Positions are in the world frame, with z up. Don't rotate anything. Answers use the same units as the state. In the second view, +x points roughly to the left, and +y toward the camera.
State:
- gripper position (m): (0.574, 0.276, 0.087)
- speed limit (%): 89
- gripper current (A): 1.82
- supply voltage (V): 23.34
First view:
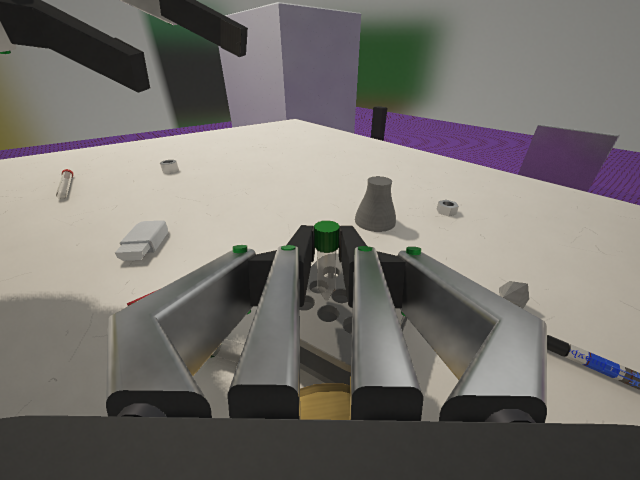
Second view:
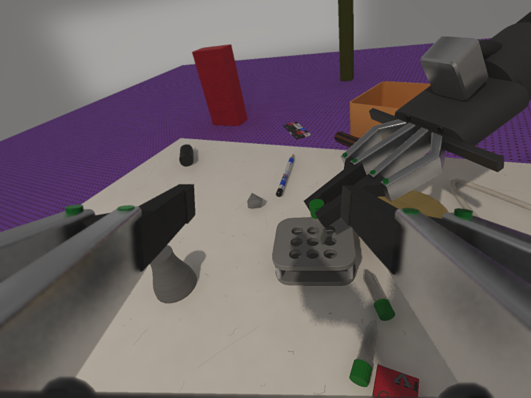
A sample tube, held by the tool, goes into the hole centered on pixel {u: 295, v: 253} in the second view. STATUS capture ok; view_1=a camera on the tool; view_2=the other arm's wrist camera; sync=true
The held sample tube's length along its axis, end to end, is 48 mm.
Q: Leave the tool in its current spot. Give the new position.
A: (0.574, 0.276, 0.087)
